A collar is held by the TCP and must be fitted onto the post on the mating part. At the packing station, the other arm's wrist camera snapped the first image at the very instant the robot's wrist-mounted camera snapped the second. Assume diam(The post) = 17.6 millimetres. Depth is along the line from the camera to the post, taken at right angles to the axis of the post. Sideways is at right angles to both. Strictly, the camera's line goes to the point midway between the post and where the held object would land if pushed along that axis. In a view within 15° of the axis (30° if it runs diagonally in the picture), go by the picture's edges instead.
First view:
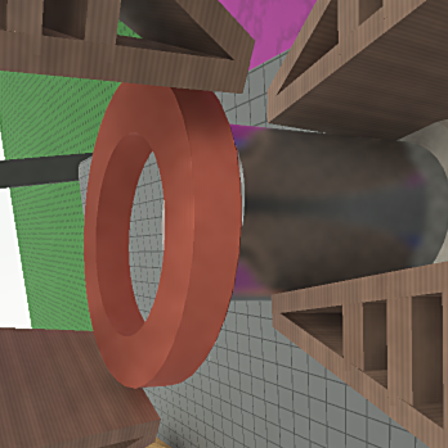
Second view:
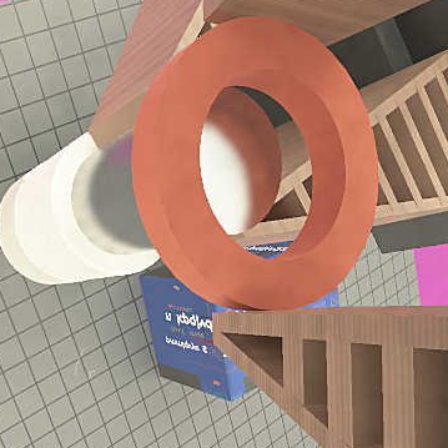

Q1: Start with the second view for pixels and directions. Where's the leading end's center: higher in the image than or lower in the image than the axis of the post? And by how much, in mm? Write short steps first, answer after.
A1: Leading end at (247, 175), post at (225, 159)
Gap along the axis ≈ 3.3 mm
Pushed straight on, it lands at (226, 182)
Its miss has a component of 21.6 px down in the image
Scale that way ≈ 8.59 px/mm
Offset = 21.6 / 8.59 = 2.5 mm
Final answer: lower, 2.5 mm
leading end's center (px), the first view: (162, 239)
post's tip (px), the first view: (196, 215)
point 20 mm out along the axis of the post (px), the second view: (399, 91)
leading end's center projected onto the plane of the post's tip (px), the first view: (191, 240)
